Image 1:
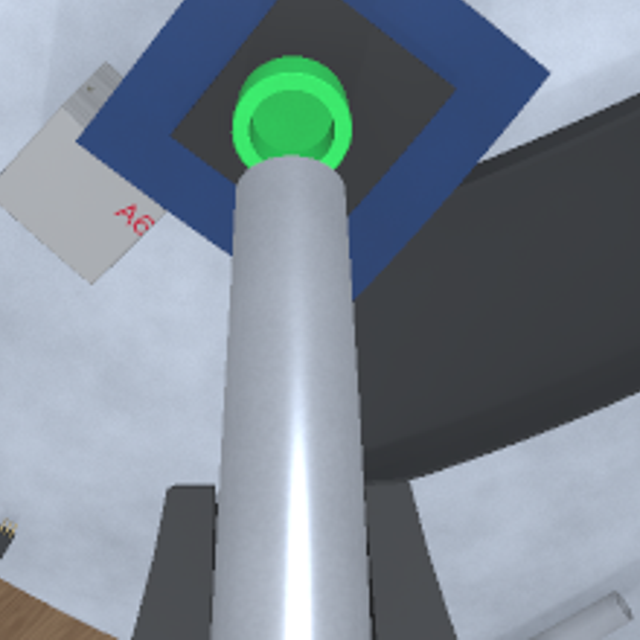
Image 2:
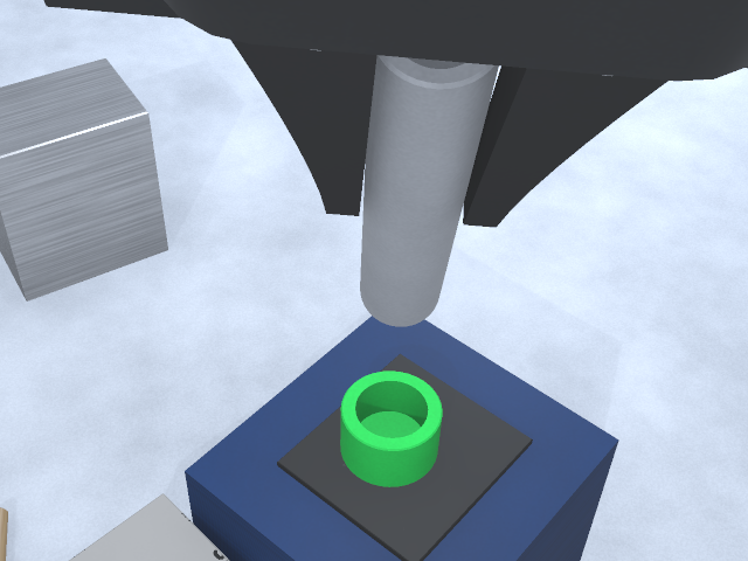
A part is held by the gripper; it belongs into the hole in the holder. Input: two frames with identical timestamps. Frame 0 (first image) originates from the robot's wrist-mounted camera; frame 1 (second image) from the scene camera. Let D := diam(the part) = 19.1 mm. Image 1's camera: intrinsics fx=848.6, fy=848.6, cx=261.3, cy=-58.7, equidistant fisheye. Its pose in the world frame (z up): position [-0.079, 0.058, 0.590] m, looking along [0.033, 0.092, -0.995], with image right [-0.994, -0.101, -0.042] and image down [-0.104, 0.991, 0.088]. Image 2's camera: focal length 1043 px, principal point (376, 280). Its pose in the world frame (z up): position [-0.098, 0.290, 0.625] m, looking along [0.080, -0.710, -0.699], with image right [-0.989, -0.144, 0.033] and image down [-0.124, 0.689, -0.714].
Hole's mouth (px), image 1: (291, 131)
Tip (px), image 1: (290, 194)
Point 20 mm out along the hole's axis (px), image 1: (291, 161)
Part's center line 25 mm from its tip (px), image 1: (291, 310)
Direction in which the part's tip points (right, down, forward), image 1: [0.02, -0.51, 0.86]
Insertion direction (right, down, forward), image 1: [0.04, -0.09, 1.00]
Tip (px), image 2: (400, 288)
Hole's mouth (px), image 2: (391, 408)
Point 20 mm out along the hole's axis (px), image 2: (395, 358)
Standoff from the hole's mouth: 42.9 mm
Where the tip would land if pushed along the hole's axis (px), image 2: (392, 402)
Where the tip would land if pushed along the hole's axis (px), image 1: (292, 122)
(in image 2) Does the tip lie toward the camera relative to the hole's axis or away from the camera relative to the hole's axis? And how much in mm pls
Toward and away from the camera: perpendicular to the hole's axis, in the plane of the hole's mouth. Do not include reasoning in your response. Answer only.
Away, 2.1 mm
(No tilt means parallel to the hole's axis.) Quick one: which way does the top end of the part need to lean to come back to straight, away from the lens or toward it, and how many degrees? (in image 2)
Away from the lens, 25°
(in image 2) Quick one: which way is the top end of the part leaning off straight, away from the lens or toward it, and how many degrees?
Toward the lens, 25°
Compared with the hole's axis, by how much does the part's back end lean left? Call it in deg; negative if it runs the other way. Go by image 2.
-2
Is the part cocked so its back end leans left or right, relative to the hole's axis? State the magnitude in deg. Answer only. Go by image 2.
Right, 2 degrees
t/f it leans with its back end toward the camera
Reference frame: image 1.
false
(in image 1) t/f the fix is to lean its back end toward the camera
true
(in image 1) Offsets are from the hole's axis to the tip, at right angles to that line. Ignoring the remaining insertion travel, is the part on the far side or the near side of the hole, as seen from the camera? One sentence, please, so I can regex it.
It is on the near side.
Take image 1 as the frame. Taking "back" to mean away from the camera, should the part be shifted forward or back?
back
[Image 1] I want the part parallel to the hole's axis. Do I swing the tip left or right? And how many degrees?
Right, 1 degree
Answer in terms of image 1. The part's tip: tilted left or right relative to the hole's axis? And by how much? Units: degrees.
Left, 1 degree
